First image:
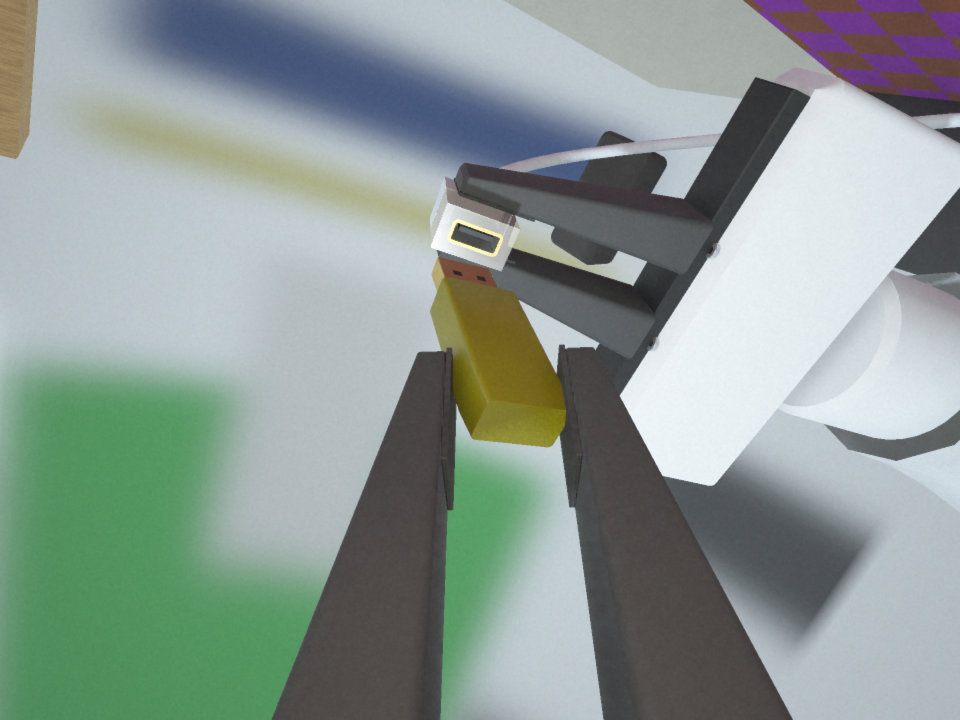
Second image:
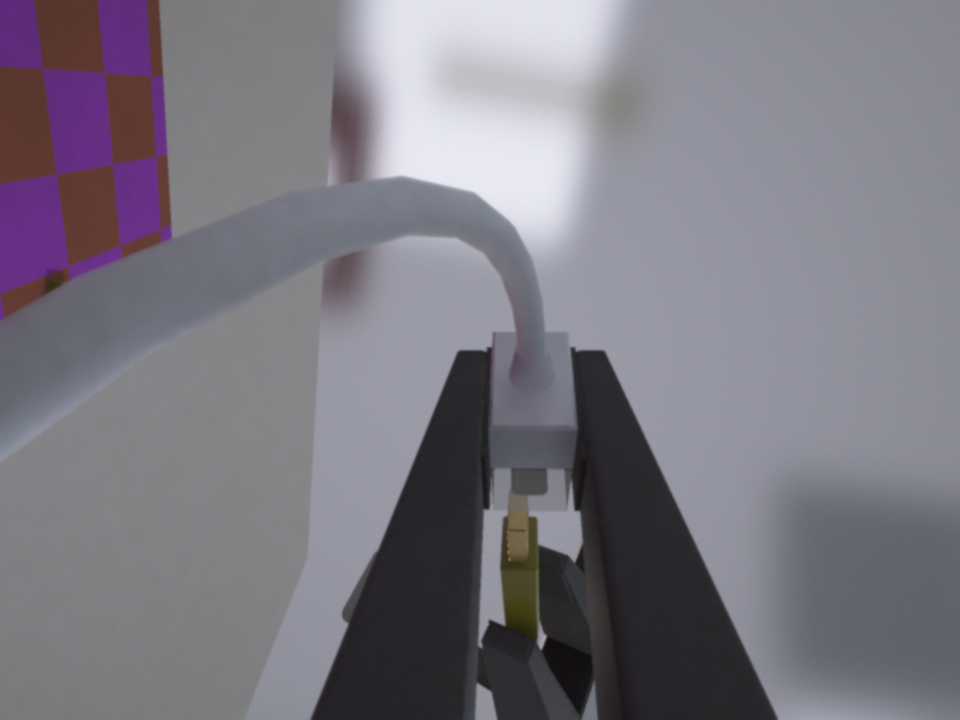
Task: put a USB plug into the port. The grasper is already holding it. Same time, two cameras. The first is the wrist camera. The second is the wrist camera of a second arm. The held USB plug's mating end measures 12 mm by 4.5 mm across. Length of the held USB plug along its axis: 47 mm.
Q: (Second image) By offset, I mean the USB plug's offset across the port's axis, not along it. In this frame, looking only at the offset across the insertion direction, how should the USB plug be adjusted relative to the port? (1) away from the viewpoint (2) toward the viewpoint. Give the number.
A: 2

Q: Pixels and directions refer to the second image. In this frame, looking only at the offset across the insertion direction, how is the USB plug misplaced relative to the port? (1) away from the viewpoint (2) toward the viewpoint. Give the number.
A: 1

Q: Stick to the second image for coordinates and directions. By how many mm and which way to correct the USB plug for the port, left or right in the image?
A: 2.1 mm right

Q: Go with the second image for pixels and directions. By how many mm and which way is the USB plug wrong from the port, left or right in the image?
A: 2.1 mm left

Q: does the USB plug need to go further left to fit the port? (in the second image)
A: no

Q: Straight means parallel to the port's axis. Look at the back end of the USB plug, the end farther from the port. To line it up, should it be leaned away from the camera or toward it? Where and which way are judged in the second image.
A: Away

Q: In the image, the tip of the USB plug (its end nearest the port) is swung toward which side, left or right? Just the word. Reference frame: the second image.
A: left

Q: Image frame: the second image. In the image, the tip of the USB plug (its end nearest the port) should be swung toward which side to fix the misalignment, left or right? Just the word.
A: right

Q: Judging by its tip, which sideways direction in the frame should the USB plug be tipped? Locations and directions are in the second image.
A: Right
